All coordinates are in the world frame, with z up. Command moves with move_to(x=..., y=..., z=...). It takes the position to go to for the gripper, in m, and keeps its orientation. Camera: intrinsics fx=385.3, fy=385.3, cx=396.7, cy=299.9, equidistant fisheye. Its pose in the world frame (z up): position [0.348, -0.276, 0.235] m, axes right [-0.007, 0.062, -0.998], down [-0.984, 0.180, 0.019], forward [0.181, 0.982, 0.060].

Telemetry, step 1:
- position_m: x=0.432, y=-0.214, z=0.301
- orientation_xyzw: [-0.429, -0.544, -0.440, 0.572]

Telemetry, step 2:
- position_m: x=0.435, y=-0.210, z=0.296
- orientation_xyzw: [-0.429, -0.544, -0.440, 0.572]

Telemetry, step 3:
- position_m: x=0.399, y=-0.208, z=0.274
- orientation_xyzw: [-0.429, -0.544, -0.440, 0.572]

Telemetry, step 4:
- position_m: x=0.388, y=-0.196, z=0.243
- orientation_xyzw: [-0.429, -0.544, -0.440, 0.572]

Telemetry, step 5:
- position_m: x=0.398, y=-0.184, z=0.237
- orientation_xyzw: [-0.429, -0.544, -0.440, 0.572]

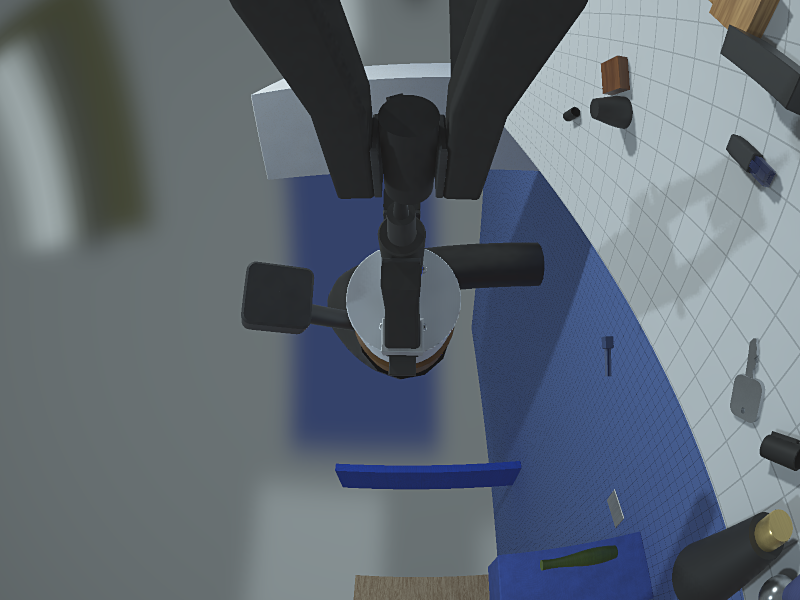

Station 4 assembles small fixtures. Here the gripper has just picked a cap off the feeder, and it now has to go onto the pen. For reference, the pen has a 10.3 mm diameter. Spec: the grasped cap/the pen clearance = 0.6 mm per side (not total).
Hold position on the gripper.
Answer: move_to(x=0.398, y=-0.184, z=0.237)

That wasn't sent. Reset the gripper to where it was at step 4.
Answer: move_to(x=0.388, y=-0.196, z=0.243)

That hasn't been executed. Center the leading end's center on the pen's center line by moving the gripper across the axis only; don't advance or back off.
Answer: move_to(x=0.397, y=-0.184, z=0.239)
